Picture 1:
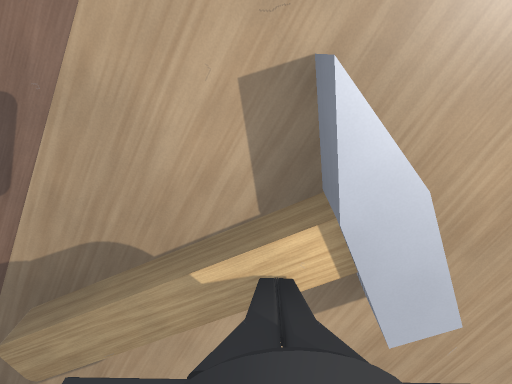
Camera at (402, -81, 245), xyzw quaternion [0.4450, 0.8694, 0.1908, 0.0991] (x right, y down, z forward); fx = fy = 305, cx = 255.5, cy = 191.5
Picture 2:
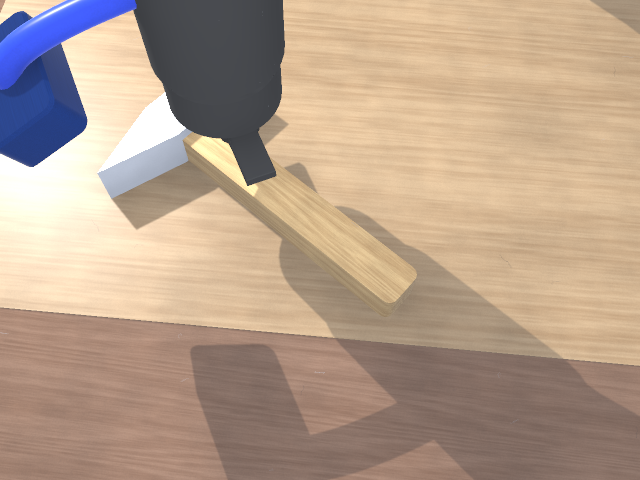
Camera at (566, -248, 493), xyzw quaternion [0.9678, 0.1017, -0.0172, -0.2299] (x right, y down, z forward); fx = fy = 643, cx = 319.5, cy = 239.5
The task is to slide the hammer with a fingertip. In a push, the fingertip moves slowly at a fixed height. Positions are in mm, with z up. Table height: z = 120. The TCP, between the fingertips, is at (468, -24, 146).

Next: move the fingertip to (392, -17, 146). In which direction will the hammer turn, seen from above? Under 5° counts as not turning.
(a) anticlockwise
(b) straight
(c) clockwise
c
